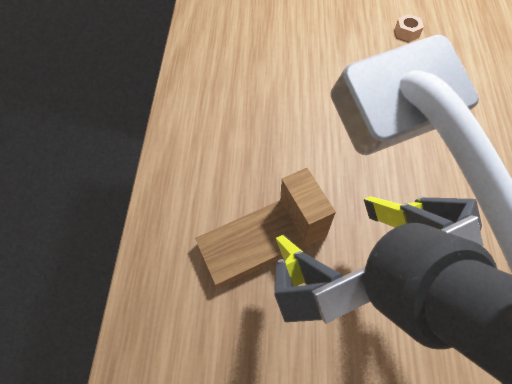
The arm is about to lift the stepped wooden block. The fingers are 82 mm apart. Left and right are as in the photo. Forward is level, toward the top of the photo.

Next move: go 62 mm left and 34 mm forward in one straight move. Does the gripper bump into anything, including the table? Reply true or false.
true
